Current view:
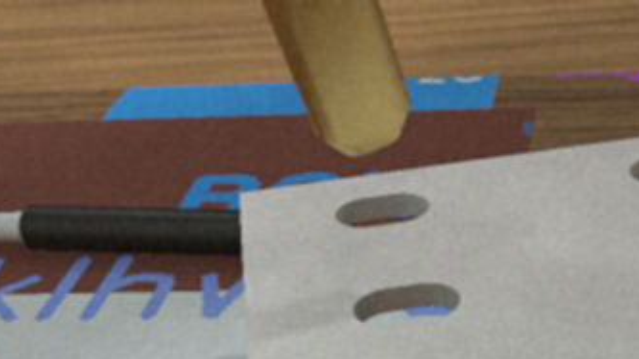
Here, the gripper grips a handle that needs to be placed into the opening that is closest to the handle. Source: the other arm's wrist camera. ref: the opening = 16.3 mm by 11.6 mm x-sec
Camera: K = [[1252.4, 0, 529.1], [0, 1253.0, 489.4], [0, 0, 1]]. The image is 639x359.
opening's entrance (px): (406, 304)
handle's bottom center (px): (371, 139)
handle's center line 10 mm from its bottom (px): (348, 76)
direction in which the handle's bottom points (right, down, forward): [0.21, 0.62, 0.76]
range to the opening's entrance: 19.1 cm
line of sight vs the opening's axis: 61°
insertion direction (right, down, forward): [0.06, 0.78, 0.62]

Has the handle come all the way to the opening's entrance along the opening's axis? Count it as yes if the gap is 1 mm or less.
no
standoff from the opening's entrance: 26.1 mm
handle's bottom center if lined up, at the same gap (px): (384, 137)
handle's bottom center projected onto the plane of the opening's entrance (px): (395, 306)

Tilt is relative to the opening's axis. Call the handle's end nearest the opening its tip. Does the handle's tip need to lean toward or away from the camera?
It needs to lean toward the camera.

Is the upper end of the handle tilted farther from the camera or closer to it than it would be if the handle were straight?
closer

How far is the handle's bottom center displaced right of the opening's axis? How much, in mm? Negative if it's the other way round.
-1.8

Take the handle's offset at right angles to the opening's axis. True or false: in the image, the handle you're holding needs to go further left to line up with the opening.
False

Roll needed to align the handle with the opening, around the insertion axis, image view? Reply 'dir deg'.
cw 10

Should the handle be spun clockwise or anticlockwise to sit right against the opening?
clockwise
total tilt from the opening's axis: 15°
